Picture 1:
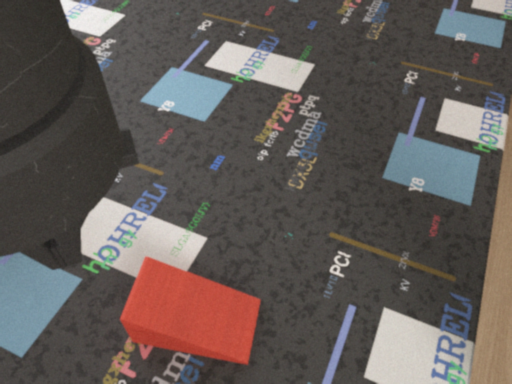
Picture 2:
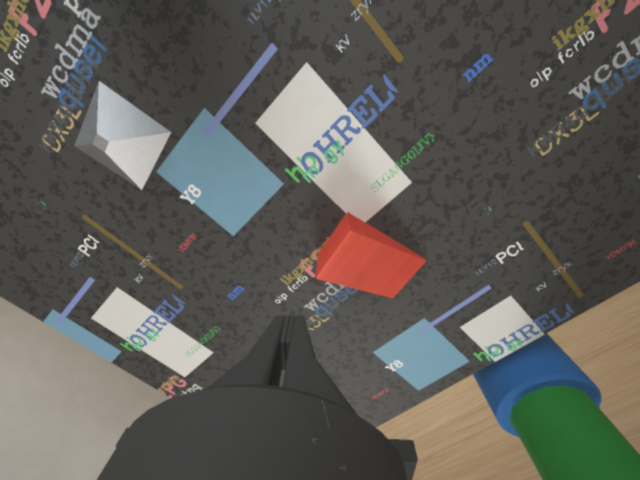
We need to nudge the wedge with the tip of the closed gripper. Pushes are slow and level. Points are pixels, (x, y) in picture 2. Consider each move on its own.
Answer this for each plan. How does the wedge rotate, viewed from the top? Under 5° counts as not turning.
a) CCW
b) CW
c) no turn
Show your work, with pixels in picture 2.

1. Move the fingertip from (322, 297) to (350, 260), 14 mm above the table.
Center of mass: (362, 257)
Looking along the push, its line passes 6 mm left of the center of mass.
Pushing on the left turns it clockwise.
Answer: b

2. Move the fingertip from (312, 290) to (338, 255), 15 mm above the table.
Center of mass: (362, 257)
Looking along the push, its line passes 17 mm left of the center of mass.
Pushing on the left turns it clockwise.
Answer: b

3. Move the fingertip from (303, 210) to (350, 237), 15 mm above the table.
Center of mass: (362, 257)
Looking along the push, its line passes 10 mm left of the center of mass.
Pushing on the left turns it clockwise.
Answer: b

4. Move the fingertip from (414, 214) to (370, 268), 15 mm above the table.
Center of mass: (362, 257)
Looking along the push, its line passes 9 mm left of the center of mass.
Pushing on the left turns it clockwise.
Answer: b

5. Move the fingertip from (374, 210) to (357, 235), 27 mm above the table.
Center of mass: (362, 257)
Looking along the push, its line passes 17 mm right of the center of mass.
Pushing on the right turns it counterclockwise.
Answer: a
